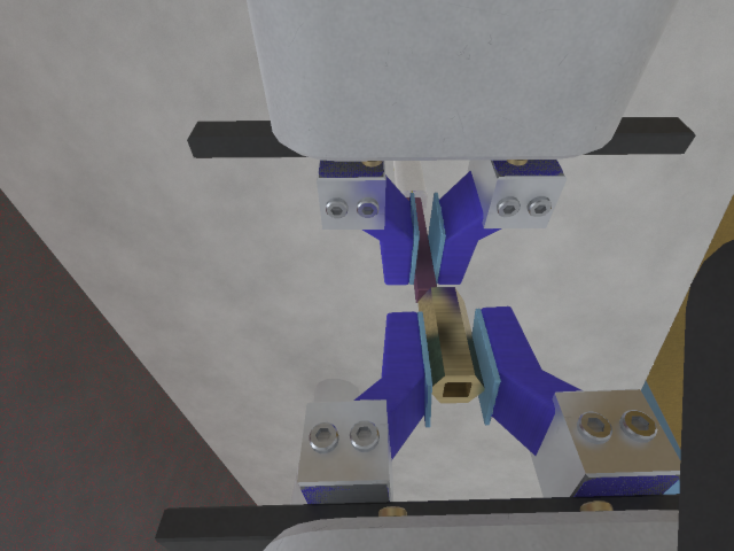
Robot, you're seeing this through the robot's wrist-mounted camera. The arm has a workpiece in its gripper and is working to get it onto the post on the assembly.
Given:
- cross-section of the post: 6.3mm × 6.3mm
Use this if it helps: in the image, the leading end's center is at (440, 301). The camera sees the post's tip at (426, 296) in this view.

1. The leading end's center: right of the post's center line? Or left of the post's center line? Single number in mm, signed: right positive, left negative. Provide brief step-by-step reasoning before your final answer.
Leading end at (440, 301), post at (426, 296)
Gap along the axis ≈ 1.8 mm
Pushed straight on, it lands at (440, 296)
Its miss has a component of 13.2 px right
Scale that way ≈ 3.24 px/mm
Offset = 13.2 / 3.24 = 4.1 mm
=> 4.1
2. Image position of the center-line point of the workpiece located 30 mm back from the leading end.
(456, 385)
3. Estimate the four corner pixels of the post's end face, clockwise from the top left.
(417, 289), (437, 289), (435, 303), (415, 304)
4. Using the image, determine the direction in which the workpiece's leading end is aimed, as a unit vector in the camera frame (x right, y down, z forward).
[0.01, -0.67, 0.74]
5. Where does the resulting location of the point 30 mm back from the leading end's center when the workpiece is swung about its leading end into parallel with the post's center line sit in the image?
(456, 386)
